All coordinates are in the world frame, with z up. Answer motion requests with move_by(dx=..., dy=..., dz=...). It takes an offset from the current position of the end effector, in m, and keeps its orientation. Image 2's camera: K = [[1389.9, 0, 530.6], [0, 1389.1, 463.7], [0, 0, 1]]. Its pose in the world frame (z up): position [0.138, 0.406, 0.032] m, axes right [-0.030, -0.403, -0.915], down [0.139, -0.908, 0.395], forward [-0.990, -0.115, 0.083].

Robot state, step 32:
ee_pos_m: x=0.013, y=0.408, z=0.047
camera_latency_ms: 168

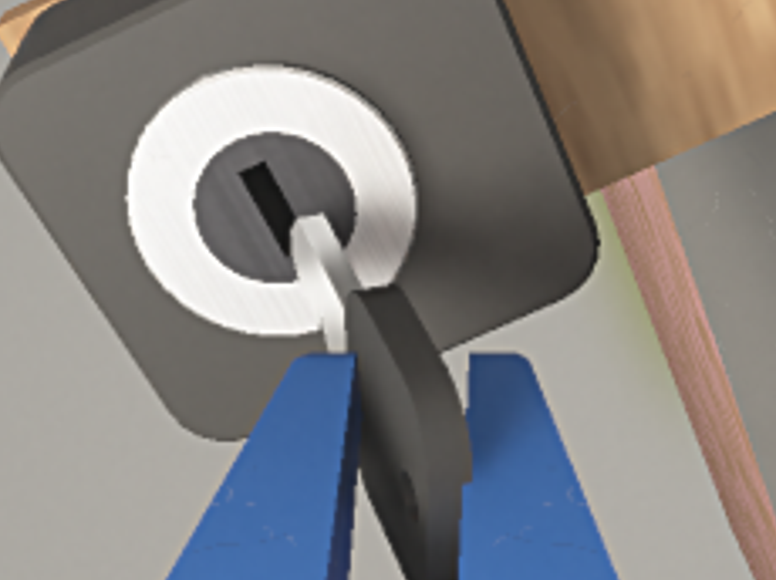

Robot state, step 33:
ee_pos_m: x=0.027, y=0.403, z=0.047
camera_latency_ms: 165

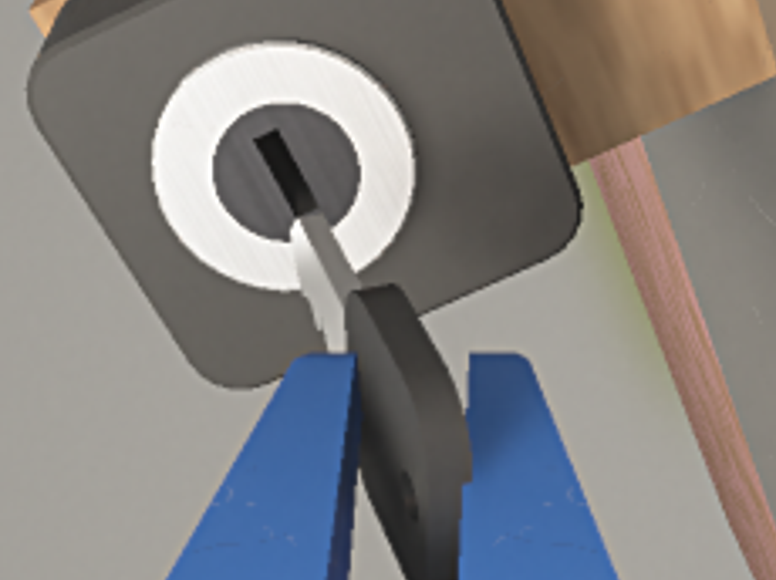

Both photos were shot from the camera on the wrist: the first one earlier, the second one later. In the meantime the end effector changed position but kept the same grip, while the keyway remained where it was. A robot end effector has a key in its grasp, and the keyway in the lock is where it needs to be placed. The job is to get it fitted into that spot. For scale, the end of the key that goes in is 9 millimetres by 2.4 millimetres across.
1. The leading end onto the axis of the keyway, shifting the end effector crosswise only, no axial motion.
move_by(dx=0.000, dy=0.001, dz=0.001)
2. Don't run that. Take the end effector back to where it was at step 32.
move_by(dx=-0.014, dy=0.005, dz=0.000)
